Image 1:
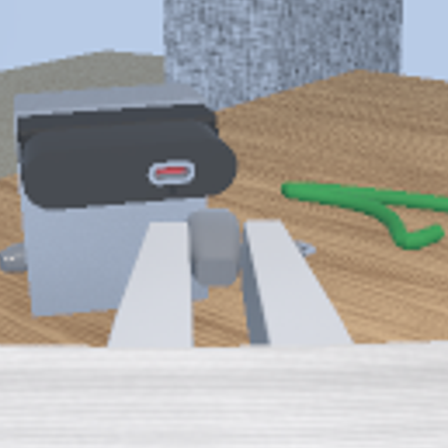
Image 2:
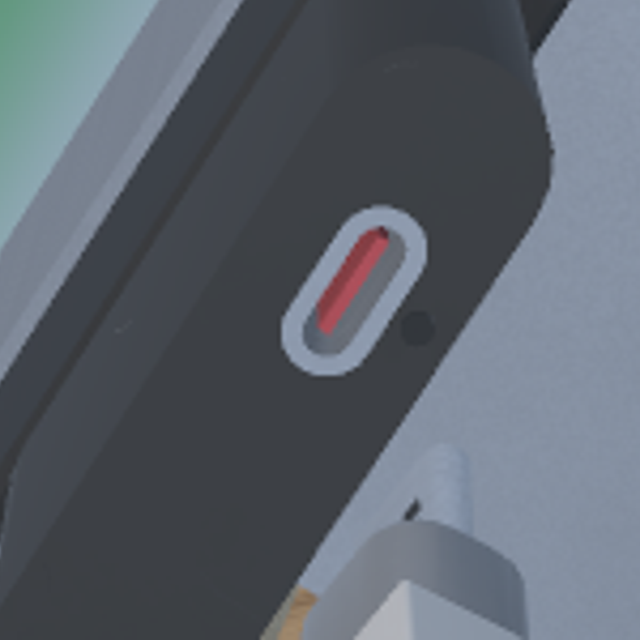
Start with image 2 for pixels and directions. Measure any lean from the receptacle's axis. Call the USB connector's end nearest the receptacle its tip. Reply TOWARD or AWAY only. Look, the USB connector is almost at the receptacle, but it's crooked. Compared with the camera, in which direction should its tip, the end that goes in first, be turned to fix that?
AWAY

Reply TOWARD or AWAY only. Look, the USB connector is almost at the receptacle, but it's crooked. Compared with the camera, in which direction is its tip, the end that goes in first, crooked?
TOWARD

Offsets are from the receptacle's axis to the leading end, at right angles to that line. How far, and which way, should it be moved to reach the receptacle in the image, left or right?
2.2 mm left

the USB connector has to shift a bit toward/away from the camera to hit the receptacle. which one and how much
away, 1.6 mm

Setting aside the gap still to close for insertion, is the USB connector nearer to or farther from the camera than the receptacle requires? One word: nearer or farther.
nearer
